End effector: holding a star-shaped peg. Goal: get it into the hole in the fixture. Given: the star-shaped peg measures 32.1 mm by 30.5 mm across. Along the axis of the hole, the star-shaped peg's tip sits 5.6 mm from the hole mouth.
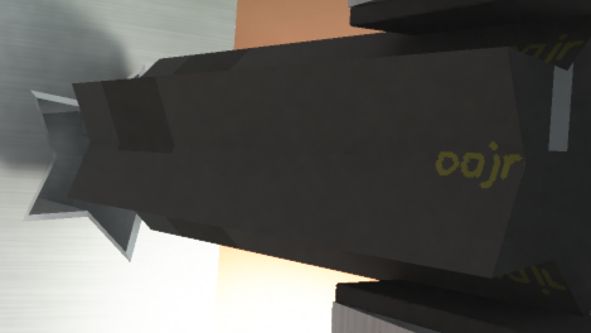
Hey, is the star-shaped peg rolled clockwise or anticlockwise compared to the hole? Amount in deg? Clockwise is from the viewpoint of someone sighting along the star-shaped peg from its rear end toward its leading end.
2° anticlockwise

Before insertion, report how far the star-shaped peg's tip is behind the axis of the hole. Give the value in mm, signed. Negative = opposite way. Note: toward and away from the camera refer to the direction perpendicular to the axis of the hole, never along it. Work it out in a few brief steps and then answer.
Leading end at (132, 143), hole at (108, 161)
Gap along the axis ≈ 5.6 mm
Pushed straight in, it lands at (119, 143)
Its miss has a component of 10.0 px away from the viewer
Scale that way ≈ 4.75 px/mm
Offset = 10.0 / 4.75 = 2.1 mm
Final answer: +2.1

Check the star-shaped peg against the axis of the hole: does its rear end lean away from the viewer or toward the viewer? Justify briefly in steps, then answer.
If it were straight, the star-shaped peg would be seen about 27° from end-on
It's seen about 36° from end-on
Its rear end leans 36 - 27 = 9° away from the viewer, so its leading end points toward the viewer
Final answer: Away
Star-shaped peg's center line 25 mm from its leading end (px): (229, 148)
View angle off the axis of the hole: 25°
